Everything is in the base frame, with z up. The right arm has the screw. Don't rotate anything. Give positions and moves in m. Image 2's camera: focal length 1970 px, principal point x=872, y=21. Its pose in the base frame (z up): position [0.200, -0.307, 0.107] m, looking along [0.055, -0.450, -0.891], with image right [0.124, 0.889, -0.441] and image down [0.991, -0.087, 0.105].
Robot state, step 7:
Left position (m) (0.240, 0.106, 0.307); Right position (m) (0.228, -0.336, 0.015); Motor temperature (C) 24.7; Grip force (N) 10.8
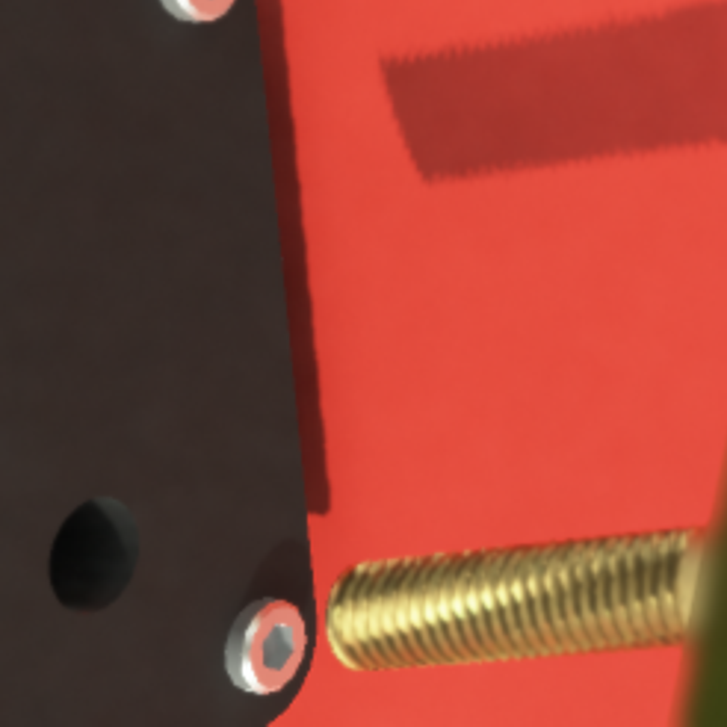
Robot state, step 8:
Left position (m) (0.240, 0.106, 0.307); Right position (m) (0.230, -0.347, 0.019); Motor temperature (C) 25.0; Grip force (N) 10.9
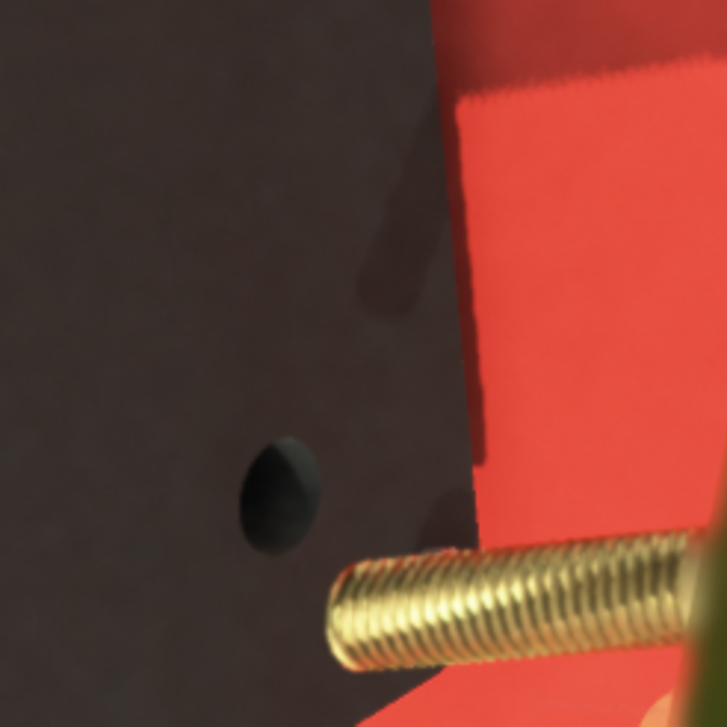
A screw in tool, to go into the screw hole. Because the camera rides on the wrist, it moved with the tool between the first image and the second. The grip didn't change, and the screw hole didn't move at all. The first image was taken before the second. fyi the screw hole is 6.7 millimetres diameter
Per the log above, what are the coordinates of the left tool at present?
(0.240, 0.106, 0.307)
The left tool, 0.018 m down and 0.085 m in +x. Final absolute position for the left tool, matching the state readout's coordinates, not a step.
(0.325, 0.106, 0.289)
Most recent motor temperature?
25.0 C
